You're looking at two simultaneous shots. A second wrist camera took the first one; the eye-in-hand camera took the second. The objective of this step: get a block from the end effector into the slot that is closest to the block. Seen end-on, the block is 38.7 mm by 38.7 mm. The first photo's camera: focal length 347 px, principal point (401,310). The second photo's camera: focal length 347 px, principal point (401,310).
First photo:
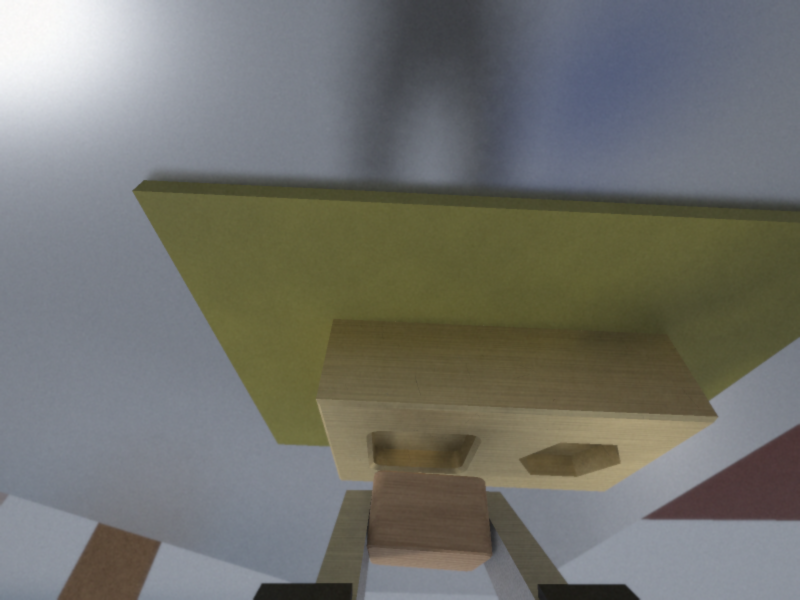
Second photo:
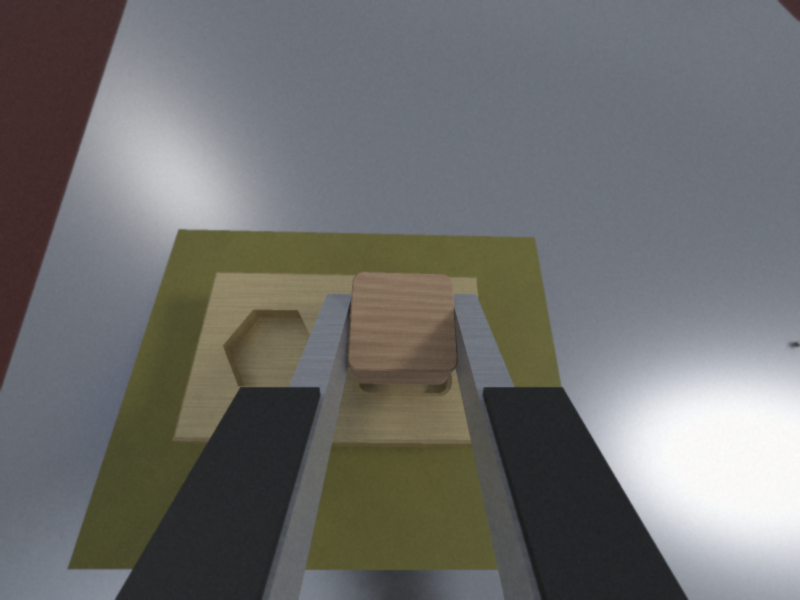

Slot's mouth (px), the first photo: (420,454)
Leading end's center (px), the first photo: (425,489)
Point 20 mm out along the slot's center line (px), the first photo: (421,510)
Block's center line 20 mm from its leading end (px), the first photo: (425,553)
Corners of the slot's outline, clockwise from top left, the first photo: (370,432), (478,437), (461,473), (373,469)
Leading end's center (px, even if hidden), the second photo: (400,338)
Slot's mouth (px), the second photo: (403,348)
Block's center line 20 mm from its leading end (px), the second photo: (402,320)
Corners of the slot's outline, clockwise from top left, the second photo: (362,308), (444,309), (448,392), (357,391)
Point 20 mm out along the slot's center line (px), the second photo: (405,333)
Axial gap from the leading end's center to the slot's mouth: 13.0 mm
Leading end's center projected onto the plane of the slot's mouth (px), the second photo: (399,348)
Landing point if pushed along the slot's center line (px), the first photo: (425,455)

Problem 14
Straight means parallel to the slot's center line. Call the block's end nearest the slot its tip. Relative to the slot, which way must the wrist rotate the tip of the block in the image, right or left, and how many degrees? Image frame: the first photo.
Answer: Left, 2 degrees

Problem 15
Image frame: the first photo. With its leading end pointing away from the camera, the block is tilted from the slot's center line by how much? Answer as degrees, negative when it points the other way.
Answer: 0

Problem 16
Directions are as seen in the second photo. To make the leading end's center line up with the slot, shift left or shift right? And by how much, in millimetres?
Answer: Right, 1.9 mm
